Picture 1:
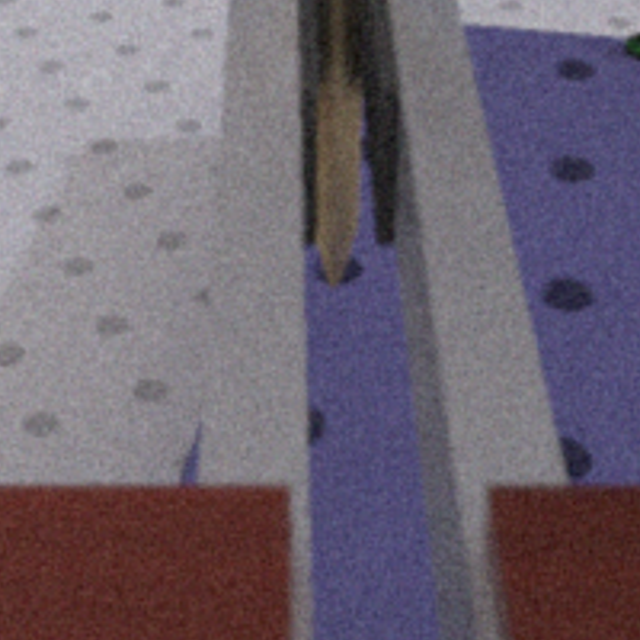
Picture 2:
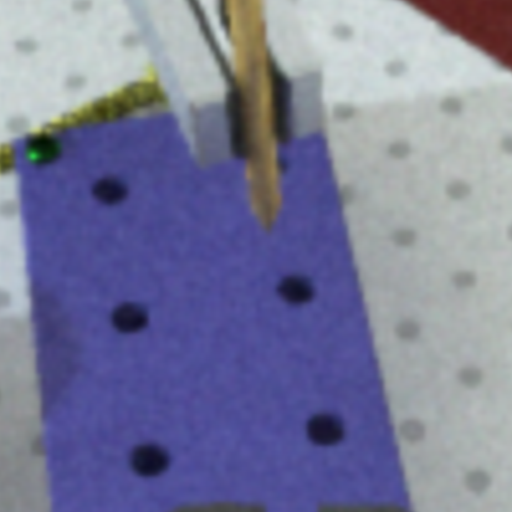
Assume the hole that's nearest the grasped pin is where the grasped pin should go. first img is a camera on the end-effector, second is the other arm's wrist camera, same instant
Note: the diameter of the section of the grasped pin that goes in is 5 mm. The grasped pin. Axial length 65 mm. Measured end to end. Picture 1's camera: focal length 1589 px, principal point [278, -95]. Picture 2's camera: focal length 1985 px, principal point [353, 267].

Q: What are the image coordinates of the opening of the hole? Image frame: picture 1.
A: [296, 424]

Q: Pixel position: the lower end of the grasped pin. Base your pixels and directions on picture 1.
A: [334, 286]

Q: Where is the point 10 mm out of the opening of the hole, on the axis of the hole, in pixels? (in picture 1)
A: [296, 350]

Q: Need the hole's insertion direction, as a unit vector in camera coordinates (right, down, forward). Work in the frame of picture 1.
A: [0.00, 0.92, 0.39]

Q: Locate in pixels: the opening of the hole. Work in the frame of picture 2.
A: [297, 289]

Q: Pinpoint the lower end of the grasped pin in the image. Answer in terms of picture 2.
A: [268, 231]

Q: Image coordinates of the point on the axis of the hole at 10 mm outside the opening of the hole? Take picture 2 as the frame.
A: [293, 253]

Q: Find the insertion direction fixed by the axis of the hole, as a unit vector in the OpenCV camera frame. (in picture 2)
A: [0.04, 0.61, 0.79]

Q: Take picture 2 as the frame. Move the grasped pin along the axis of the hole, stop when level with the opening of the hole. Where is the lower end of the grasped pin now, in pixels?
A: [276, 297]

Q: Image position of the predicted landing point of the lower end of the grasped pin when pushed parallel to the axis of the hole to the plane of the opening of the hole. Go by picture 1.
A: [331, 422]

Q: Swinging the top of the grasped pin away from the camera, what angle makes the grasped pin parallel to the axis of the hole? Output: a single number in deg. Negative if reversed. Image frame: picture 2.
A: 2

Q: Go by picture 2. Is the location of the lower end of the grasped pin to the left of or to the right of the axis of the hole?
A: left

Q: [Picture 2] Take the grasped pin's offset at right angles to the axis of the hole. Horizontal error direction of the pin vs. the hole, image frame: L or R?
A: L

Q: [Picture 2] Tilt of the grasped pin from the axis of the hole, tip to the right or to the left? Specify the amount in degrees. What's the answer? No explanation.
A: 1° left

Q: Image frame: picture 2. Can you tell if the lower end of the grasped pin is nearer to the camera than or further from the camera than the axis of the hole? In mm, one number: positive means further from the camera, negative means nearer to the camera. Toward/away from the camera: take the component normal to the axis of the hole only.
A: -1.2
